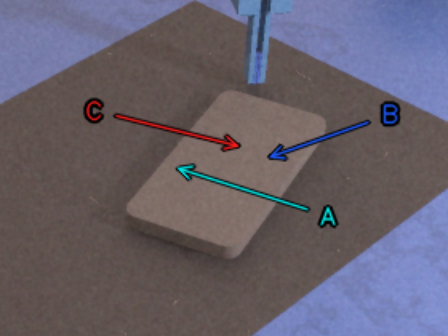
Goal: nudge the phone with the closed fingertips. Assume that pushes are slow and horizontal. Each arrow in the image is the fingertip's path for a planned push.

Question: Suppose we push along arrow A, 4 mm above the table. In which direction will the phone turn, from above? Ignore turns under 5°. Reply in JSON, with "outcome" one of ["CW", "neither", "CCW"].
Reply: {"outcome": "CW"}
